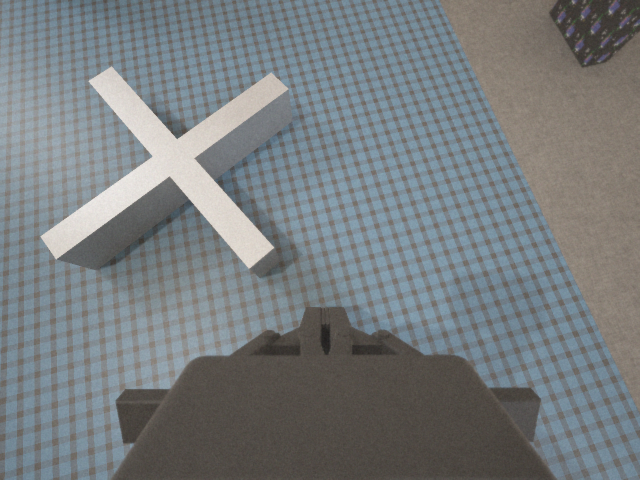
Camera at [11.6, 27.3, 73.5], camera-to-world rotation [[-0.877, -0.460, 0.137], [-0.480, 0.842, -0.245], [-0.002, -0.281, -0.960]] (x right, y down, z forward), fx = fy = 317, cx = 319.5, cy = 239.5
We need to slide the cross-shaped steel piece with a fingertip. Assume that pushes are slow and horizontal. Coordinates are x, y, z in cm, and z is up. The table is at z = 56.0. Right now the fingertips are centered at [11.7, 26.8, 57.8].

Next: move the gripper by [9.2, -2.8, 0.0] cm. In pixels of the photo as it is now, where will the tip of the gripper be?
[200, 192]

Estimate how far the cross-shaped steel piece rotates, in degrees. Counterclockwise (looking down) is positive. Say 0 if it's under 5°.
0
